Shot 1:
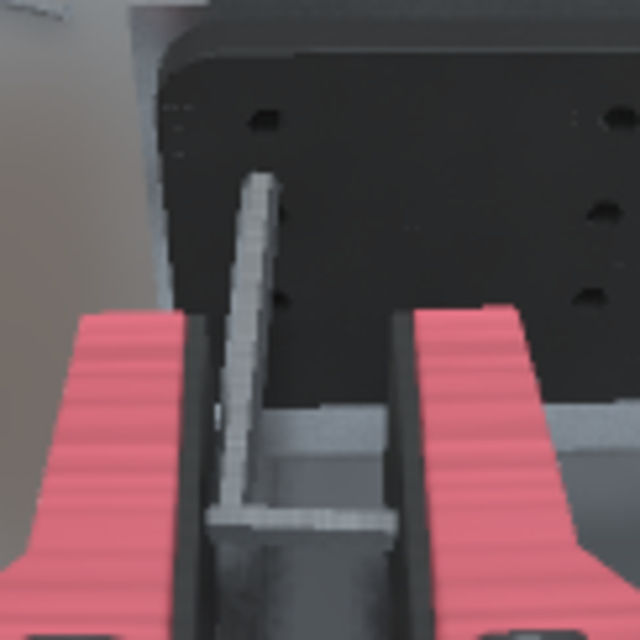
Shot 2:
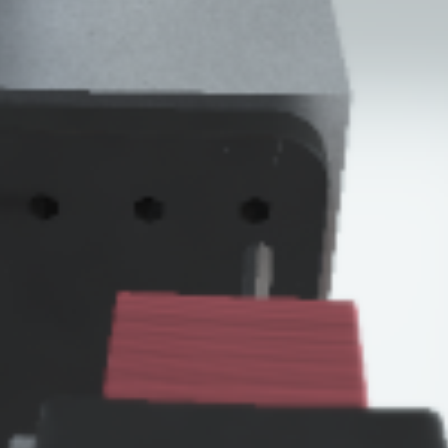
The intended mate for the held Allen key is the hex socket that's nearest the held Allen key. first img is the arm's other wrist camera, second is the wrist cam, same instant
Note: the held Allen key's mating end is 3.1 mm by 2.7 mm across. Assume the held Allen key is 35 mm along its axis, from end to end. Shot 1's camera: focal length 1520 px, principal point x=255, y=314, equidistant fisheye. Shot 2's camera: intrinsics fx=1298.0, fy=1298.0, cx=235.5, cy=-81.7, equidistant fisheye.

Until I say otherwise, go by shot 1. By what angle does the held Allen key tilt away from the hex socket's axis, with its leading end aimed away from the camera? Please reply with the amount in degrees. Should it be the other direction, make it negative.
-6
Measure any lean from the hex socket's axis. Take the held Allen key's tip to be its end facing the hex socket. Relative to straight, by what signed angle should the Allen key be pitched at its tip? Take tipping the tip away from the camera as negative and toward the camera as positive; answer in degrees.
-6°
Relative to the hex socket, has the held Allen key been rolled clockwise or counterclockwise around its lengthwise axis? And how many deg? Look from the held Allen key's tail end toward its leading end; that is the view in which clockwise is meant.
Can't tell exactly from this view: somewhere between 30° clockwise and 7° counterclockwise. A closer look or another angle would help.
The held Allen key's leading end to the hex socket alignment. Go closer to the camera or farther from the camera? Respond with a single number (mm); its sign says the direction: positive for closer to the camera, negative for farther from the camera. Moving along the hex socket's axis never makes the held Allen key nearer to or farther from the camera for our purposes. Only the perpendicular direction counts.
0.0
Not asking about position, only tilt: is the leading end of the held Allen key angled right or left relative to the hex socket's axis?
right
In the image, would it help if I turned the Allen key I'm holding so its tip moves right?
No
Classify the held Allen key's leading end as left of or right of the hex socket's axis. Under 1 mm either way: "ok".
ok
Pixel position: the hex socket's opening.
x=268, y=124
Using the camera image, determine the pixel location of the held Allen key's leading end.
x=261, y=181
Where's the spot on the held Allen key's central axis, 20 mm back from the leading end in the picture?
x=244, y=371
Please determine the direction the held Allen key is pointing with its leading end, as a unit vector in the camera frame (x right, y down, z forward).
[0.07, -0.78, 0.62]
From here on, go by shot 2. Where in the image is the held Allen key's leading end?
x=258, y=253
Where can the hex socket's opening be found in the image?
x=254, y=211
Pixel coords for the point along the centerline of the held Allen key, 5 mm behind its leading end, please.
x=256, y=282
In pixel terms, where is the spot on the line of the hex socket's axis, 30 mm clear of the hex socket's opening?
x=271, y=412
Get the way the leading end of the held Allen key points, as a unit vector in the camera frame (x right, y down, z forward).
[0.06, -0.36, 0.93]
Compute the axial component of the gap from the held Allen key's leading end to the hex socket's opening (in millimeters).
7.8
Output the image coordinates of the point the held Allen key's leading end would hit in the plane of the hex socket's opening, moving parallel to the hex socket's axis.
x=254, y=207
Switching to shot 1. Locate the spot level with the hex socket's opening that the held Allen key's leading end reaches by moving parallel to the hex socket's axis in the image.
x=262, y=124
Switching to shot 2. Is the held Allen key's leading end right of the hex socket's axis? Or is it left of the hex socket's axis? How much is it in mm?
0.0 mm
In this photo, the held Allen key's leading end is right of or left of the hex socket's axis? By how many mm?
0.0 mm
